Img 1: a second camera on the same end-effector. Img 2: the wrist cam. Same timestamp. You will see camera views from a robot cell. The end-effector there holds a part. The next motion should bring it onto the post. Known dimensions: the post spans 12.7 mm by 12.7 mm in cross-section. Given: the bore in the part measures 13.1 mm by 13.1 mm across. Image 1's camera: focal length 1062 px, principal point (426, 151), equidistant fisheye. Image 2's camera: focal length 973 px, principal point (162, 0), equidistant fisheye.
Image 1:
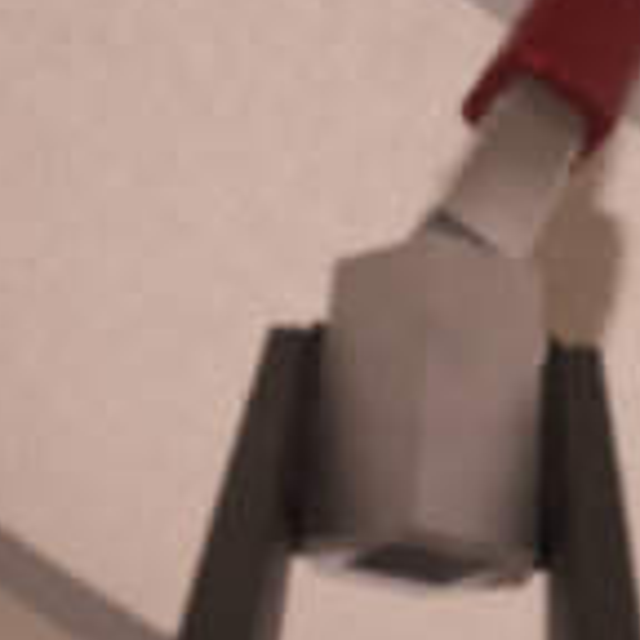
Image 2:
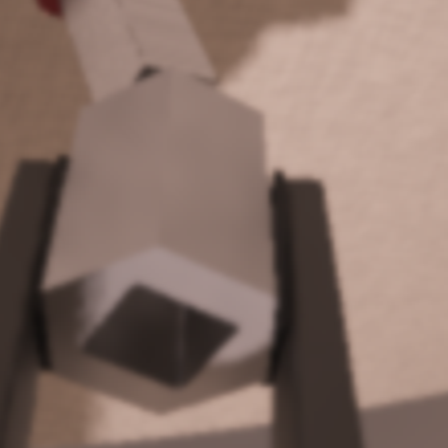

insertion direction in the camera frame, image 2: [-0.29, -0.61, 0.74]
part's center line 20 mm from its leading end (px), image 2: (164, 253)
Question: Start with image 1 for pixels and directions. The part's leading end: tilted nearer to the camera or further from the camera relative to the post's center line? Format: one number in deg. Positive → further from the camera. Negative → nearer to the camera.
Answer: -5
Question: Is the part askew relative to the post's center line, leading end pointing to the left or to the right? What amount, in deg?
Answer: 22° left
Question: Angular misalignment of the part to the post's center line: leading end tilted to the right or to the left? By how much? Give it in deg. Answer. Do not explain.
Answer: 22° left
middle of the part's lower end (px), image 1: (438, 292)
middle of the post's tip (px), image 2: (161, 106)
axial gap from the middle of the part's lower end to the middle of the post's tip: 7.1 mm
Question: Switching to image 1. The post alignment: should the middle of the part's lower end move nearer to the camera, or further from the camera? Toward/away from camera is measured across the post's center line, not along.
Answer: further
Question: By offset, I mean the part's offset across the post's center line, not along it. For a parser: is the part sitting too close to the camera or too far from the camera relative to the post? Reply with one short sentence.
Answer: It is too close to the camera.
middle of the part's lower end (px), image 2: (172, 151)
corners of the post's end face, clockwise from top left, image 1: (437, 205), (521, 266), (471, 310), (393, 253)
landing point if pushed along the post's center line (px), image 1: (461, 253)
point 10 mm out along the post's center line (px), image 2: (183, 159)
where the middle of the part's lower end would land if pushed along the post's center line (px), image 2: (156, 115)
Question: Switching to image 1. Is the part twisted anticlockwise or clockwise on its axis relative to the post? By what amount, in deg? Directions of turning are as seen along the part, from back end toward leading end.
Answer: 2° clockwise
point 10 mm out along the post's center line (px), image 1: (423, 316)
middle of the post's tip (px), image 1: (455, 260)
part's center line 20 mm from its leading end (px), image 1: (427, 448)
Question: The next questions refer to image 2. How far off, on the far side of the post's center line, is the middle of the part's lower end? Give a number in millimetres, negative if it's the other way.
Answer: 1.3
